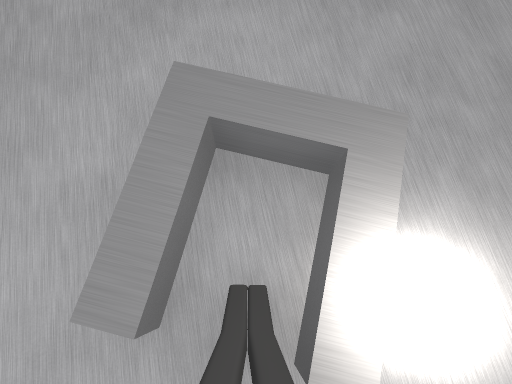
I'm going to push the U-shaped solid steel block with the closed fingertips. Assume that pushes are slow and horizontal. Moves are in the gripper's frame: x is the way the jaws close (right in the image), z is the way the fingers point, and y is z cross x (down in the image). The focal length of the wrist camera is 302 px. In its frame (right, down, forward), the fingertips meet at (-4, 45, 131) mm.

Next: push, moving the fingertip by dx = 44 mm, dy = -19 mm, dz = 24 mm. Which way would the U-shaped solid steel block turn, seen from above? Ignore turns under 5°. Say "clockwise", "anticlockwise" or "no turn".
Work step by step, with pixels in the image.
The push goes from (247, 295) to (343, 226).
In the image, it goes mostly right.
The center of mass is at (262, 194). Projected to the push's height, it's at (262, 200).
The push's line passes below the center of mass.
Pushing right, below the center of mass, turns it counterclockwise.
Answer: anticlockwise
